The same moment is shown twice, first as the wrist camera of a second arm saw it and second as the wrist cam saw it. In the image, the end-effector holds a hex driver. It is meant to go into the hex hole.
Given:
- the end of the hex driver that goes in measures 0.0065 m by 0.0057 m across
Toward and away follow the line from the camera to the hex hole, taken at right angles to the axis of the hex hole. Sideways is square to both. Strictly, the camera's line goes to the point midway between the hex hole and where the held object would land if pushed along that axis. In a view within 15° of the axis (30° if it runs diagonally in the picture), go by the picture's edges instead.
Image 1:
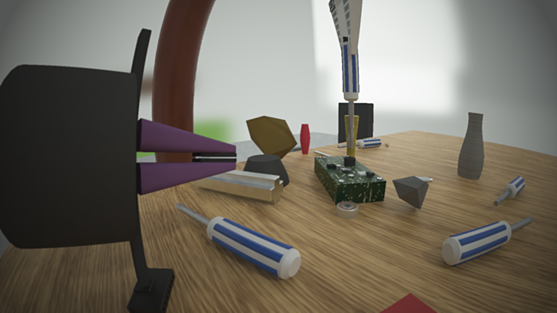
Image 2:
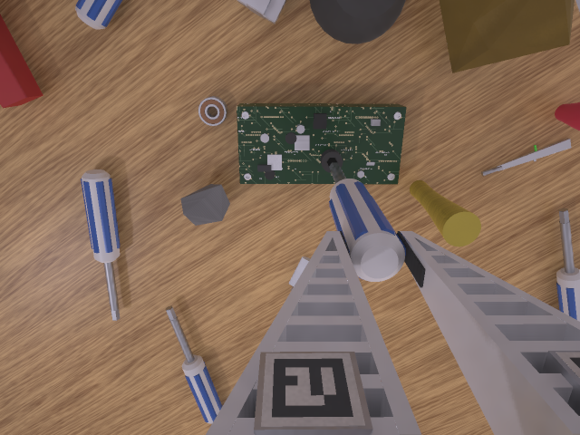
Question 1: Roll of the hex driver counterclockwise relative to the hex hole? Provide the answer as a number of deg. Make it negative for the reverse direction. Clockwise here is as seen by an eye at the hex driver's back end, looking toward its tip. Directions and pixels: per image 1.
0

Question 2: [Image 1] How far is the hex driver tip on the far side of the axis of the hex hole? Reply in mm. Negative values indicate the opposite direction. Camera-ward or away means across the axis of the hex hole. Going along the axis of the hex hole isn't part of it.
0.0
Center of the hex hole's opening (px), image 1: [349, 157]
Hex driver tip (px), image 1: [350, 148]
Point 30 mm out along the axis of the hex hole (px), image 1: [350, 132]
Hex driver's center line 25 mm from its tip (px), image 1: [351, 127]
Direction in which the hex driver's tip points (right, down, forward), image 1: [0.03, 0.97, 0.24]
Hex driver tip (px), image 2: [334, 166]
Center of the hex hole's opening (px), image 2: [332, 162]
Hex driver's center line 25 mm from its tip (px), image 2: [339, 177]
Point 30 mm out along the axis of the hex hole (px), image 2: [338, 174]
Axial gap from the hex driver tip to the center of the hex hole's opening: 11.4 mm
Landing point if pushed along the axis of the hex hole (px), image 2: [332, 162]
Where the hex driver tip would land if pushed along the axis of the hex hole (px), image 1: [349, 157]
